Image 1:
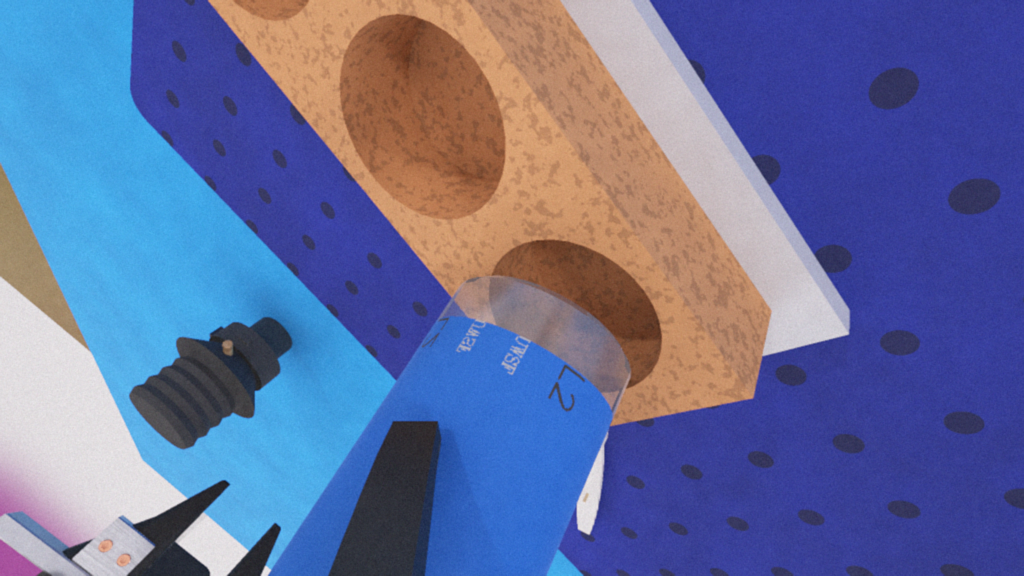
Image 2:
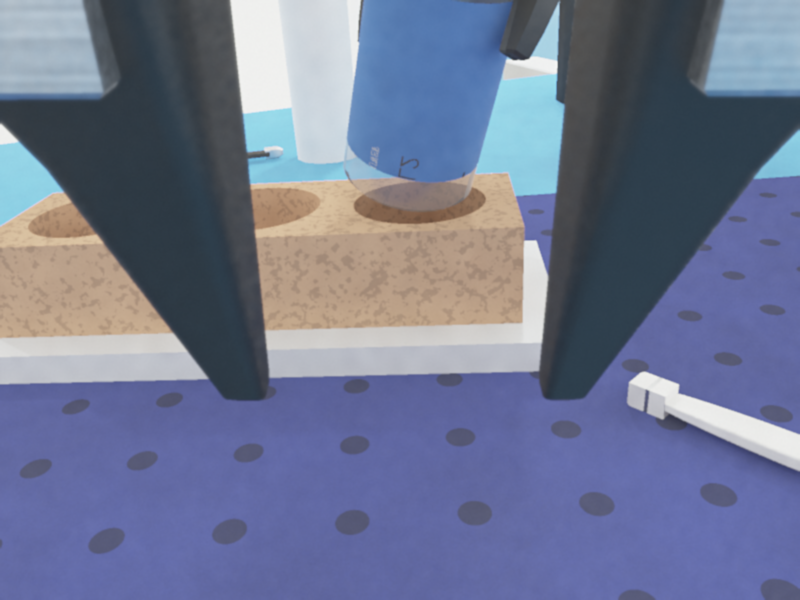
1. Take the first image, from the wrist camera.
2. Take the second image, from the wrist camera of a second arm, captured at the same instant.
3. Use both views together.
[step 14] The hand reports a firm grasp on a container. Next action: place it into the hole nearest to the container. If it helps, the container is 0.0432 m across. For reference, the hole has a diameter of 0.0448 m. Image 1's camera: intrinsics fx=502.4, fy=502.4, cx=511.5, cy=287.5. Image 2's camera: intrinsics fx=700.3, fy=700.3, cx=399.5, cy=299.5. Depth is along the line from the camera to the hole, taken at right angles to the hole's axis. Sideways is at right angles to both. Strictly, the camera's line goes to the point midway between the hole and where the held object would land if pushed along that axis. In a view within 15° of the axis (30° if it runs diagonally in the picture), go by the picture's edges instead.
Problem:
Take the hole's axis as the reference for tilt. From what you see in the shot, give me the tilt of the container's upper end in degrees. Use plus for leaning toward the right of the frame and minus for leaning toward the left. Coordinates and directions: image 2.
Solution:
13°

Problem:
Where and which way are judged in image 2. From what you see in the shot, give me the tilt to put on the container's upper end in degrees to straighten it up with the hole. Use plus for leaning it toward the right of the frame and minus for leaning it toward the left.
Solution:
-13°

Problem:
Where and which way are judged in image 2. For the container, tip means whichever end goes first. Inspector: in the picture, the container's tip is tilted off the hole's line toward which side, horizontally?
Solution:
Left

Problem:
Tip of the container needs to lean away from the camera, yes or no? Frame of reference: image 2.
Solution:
No

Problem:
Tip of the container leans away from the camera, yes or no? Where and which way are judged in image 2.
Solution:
Yes

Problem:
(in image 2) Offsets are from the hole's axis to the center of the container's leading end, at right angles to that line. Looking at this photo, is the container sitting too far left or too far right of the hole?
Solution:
It's sitting too far left.

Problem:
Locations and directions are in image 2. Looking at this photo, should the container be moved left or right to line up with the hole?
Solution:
It should be moved right.

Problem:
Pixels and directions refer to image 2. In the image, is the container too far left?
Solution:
Yes
